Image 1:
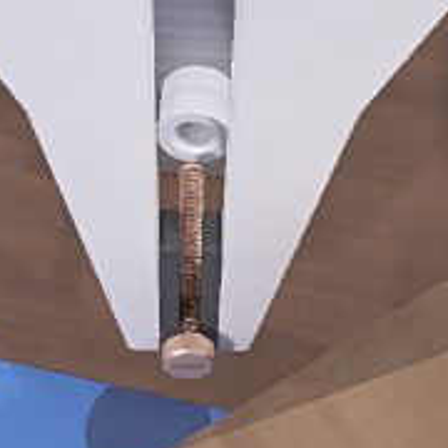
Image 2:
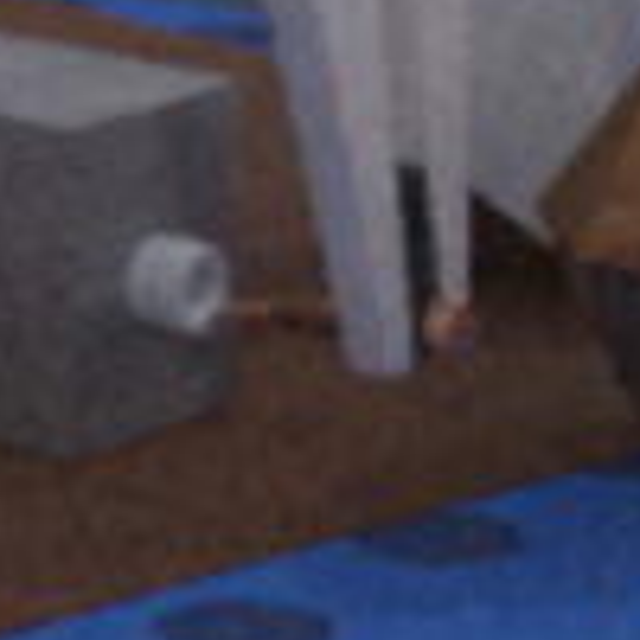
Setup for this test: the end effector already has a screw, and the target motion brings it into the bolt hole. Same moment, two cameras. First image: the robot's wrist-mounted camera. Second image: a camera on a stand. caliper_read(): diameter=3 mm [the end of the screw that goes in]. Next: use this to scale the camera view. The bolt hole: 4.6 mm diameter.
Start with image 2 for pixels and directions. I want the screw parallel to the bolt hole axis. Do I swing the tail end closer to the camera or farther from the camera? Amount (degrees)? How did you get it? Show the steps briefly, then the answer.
If it were straight, the screw would be seen about 55° from end-on
It's seen about 57° from end-on
Its tail end leans 57 - 55 = 2° farther from the camera, so its leading end points closer to the camera
So: 2° closer
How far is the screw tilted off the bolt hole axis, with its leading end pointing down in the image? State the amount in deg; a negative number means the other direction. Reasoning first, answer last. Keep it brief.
Leading end at (228, 314)
20 mm back along its center line: (405, 323)
If it were straight, that would be at (398, 353)
The difference has a component of 30.8 px up in the image
At about 10.65 px/mm, that's 30.8 / 10.65 = 2.9 mm
Its tail end leans asin(2.9 / 20) = 8° that way, so its leading end points down in the image
So: 8
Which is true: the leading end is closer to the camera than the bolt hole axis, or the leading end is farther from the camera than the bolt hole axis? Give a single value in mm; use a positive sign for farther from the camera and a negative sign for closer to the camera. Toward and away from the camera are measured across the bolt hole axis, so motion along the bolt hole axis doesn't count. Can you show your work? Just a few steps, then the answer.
Image 2: leading end at (228, 314), bolt hole at (204, 290)
Image 1: leading end at (191, 171), bolt hole at (194, 138)
Let g be the gap along the axis, d the offset away from image 2's camera, and s the offset downward in image 2
s ≈ 1.8 mm
In image 2 it looks 2.7 mm out along the axis: 0.81 g + 0.58 d = 2.7
In image 1 it looks 0.0 mm across the axis (right is positive): 0.96 d - 0.28 s = 0.0
Solving: g = 3.0 mm, d = 0.5 mm
So: 0.5
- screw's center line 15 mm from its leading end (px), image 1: (189, 279)
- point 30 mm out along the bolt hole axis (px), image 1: (170, 379)
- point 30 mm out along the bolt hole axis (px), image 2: (460, 348)
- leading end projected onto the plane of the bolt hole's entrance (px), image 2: (203, 308)
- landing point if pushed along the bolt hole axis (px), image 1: (193, 149)
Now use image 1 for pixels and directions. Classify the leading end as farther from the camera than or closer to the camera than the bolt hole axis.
farther
